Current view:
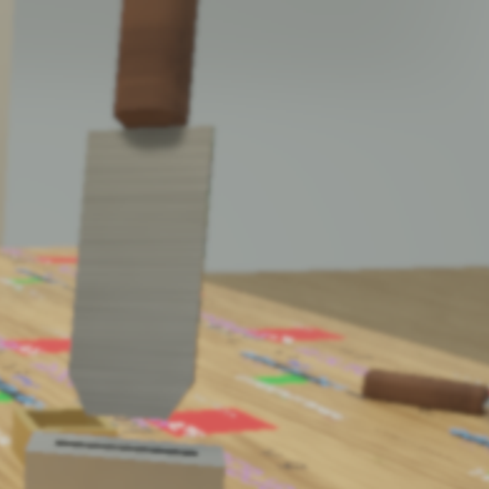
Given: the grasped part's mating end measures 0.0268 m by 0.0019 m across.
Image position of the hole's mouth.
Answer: (125, 448)

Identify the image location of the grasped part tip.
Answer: (126, 418)

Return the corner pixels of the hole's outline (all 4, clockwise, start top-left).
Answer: (55, 439), (197, 451), (198, 457), (53, 445)

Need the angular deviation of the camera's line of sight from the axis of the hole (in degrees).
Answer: 74 degrees

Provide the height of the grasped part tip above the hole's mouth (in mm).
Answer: 6 mm

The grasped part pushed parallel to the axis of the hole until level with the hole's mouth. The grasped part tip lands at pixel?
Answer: (124, 448)

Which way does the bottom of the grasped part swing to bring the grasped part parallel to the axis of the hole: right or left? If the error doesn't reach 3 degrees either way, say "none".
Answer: none

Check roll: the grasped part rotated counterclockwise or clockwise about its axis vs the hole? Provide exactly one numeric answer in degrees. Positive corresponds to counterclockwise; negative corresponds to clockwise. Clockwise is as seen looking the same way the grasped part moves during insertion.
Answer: -19

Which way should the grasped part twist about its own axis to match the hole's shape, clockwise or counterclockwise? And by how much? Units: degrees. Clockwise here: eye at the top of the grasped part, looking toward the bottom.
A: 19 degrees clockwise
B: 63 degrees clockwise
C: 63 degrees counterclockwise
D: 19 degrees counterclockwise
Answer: D

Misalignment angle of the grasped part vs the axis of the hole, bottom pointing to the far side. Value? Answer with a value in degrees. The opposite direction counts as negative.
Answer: -16

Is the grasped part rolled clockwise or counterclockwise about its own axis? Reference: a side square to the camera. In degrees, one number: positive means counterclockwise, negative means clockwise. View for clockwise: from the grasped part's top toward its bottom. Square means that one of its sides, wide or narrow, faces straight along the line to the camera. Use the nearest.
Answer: -20
